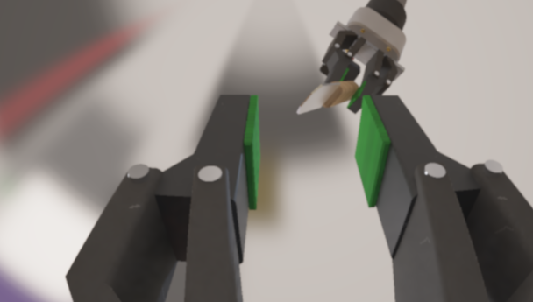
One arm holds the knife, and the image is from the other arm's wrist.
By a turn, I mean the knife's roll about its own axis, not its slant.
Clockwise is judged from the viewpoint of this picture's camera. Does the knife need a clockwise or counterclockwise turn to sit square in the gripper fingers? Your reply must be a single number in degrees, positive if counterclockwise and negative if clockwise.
5.8

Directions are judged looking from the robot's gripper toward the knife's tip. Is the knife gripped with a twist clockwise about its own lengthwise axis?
No
